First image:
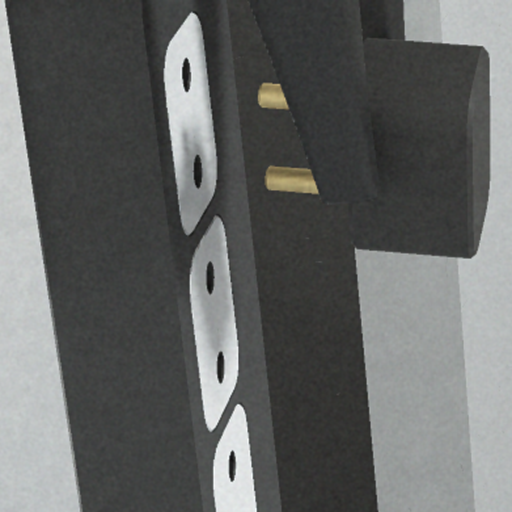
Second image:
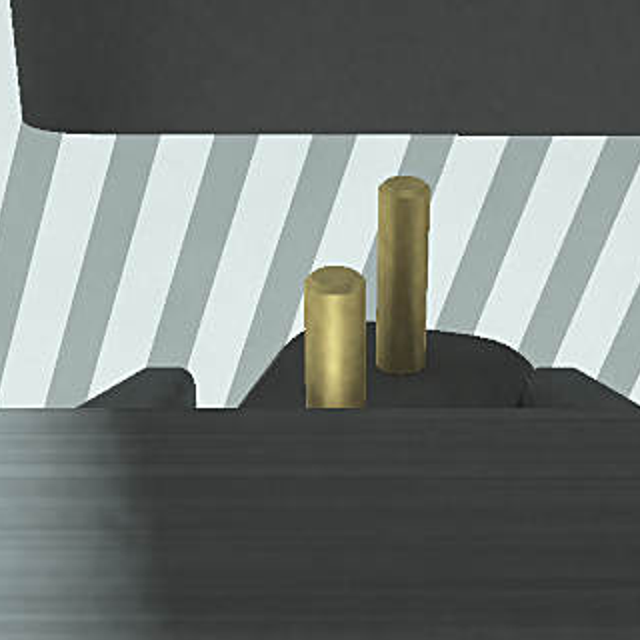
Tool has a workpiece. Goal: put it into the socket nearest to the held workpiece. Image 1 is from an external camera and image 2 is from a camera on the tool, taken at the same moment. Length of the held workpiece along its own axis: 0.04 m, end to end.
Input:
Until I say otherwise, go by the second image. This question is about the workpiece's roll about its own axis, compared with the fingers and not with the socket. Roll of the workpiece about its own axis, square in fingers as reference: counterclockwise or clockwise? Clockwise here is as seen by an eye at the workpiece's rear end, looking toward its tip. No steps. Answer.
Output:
counterclockwise
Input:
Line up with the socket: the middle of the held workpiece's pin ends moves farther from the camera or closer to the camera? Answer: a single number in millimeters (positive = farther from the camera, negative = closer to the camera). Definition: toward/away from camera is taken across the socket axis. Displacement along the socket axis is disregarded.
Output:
-0.3
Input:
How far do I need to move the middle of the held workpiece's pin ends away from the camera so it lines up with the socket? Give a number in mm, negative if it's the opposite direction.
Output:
-0.3
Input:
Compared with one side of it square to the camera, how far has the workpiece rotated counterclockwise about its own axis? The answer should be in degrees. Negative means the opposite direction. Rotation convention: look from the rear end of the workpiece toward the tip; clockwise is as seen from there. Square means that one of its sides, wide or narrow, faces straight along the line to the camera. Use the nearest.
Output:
16
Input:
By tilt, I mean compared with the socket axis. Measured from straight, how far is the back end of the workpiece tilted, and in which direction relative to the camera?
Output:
5°, away from the camera
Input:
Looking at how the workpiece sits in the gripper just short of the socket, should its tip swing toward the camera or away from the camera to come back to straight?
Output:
Its tip should swing 5° away from the camera.
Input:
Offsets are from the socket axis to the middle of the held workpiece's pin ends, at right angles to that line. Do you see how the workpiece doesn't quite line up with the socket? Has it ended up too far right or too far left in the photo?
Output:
It's ended up too far left.
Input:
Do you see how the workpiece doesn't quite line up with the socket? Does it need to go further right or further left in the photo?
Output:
It needs to go further right.
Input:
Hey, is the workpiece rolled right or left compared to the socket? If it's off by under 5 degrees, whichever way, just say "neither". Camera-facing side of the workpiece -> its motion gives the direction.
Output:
left
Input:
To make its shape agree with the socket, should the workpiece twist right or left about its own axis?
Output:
right
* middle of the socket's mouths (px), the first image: [192, 123]
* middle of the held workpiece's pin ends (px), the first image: [263, 136]
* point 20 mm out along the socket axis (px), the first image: [297, 122]
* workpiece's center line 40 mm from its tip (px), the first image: [481, 154]
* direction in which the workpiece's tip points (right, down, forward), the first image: [-0.99, -0.09, 0.14]
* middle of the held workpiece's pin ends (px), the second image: [372, 225]
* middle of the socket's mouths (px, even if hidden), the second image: [453, 28]
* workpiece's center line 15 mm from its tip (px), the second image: [370, 396]
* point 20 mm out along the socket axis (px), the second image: [445, 293]
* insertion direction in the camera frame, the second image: [0.00, -0.92, -0.39]
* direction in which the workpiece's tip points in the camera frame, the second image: [0.01, -0.88, -0.48]
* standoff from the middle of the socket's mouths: 14.7 mm
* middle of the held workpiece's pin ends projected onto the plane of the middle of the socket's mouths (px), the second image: [374, 27]
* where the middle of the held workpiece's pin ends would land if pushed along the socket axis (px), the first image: [185, 137]
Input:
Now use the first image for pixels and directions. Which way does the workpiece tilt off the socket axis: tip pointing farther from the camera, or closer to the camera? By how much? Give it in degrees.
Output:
closer, 2 degrees
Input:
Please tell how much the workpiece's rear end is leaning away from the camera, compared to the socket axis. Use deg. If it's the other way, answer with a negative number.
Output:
2
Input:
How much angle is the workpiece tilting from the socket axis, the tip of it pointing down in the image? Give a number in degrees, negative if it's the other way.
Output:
-5
